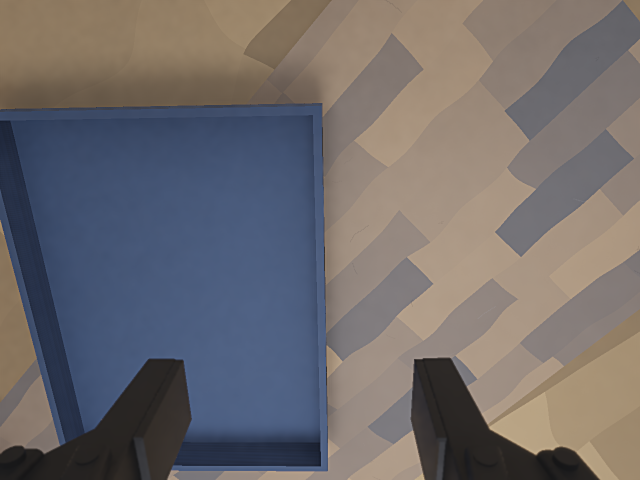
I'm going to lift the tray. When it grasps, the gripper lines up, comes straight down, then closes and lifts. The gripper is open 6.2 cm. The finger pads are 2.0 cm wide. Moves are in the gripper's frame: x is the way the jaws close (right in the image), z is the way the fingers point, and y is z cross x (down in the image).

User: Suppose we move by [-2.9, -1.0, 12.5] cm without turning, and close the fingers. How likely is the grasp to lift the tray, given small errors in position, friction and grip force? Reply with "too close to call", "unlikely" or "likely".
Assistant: unlikely
